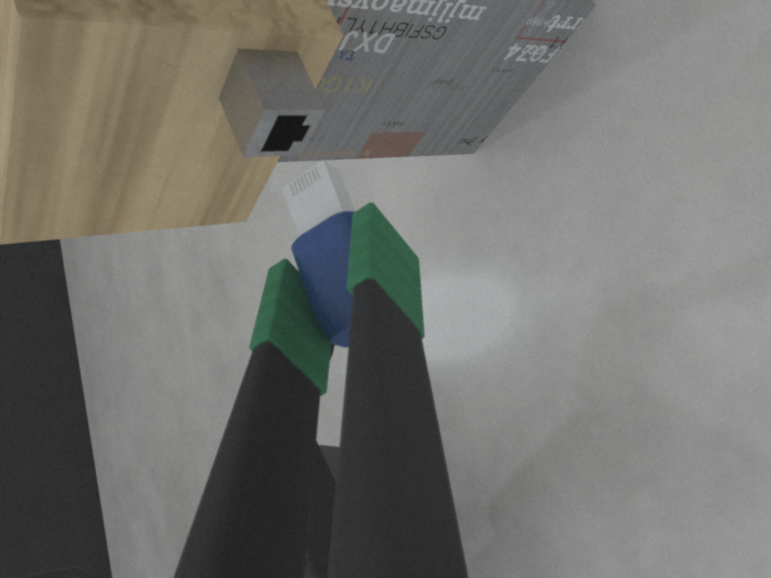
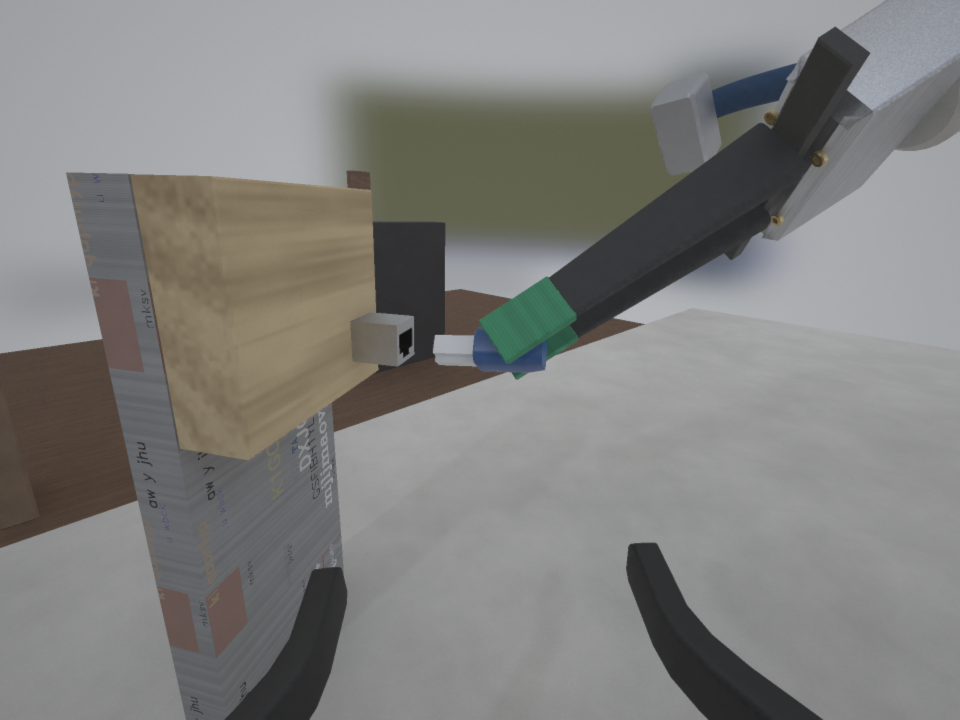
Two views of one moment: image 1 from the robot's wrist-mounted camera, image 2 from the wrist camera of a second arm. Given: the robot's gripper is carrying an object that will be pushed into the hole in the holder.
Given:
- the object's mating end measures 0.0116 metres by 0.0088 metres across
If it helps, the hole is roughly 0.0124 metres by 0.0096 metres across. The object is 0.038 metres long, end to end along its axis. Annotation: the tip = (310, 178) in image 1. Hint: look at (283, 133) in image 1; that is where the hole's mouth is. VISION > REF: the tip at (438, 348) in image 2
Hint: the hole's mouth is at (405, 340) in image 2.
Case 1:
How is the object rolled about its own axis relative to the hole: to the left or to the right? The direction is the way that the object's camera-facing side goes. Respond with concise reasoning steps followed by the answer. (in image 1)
Across its tip, its midline runs from (290, 191) to (331, 164)
Matched to the hole, that would run from (301, 194) to (320, 161)
So it's rolled about 32° to the right
Final answer: Right
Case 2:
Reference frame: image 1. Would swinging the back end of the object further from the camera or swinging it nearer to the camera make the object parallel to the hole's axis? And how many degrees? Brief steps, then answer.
If it were straight, the object would be seen about 59° from end-on
It's seen about 57° from end-on
Its back end leans 59 - 57 = 2° nearer to the camera, so its tip points further from the camera
Final answer: Further, 2°
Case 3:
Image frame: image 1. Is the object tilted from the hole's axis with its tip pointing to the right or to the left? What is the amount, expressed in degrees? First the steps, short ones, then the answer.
Tip at (310, 178)
20 mm back along its center line: (338, 253)
If it were straight, that would be at (343, 253)
The difference has a component of 5.1 px to the left
At about 4.73 px/mm, that's 5.1 / 4.73 = 1.1 mm
Its back end leans asin(1.1 / 20) = 3° that way, so its tip points to the right
Final answer: Right, 3°
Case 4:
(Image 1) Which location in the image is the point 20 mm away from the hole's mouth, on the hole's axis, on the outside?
(315, 205)
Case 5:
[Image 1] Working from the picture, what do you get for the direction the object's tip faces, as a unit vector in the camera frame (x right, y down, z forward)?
[-0.34, -0.86, 0.39]
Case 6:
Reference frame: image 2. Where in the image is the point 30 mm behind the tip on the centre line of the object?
(520, 350)
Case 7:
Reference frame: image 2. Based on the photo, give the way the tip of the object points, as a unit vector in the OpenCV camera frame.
[-0.97, -0.03, 0.23]
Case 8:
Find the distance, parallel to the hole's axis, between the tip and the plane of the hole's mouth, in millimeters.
12.6 mm
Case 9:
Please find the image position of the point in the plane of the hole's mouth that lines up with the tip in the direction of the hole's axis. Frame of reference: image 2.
(406, 345)
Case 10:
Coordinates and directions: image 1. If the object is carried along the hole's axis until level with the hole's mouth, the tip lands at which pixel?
(290, 133)
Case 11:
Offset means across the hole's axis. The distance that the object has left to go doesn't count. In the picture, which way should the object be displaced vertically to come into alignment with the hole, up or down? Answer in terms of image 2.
Up
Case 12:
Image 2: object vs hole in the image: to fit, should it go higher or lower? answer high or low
high
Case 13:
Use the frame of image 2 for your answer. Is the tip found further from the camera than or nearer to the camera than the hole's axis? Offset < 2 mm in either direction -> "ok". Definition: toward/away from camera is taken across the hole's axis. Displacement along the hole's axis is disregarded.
ok
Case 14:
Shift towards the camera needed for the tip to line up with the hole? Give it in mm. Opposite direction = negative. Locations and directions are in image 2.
0.5
